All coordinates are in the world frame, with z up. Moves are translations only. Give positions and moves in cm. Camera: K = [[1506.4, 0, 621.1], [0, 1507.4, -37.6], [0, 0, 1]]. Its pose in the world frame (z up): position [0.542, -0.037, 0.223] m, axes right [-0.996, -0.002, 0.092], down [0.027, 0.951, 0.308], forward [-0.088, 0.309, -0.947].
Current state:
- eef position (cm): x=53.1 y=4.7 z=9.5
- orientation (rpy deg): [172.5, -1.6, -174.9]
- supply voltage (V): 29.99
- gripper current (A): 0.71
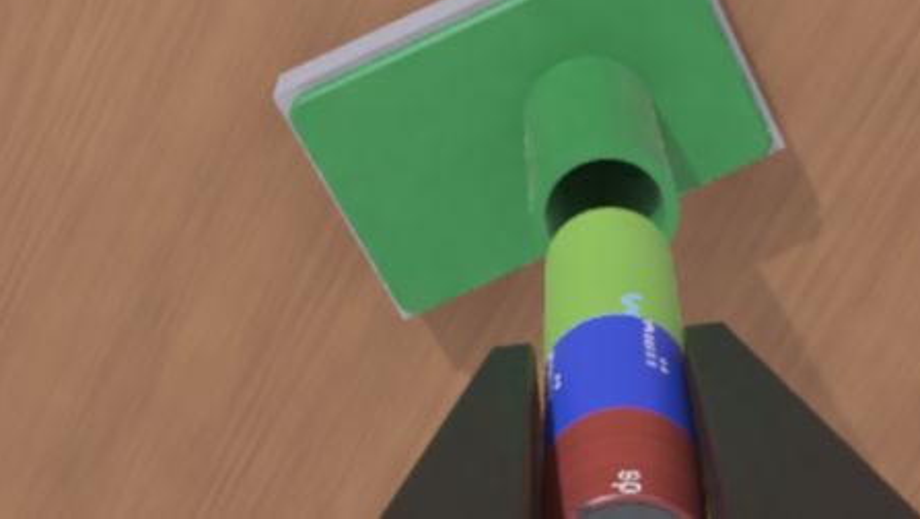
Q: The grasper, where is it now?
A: x=53.1 y=4.7 z=9.5
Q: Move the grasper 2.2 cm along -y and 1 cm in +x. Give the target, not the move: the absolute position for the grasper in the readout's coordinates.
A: x=54.1 y=2.5 z=9.5
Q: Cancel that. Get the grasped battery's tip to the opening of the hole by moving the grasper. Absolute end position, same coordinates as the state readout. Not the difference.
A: x=52.9 y=5.5 z=6.7
